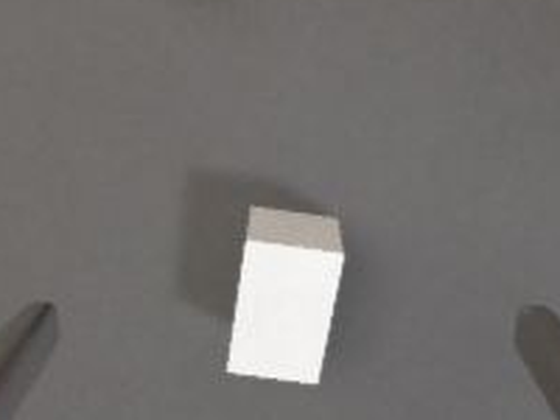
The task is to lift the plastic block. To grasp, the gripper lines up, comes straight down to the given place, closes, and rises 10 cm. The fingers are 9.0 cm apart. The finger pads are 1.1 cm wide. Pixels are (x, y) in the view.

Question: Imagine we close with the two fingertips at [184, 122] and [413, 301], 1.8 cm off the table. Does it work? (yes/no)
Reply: no
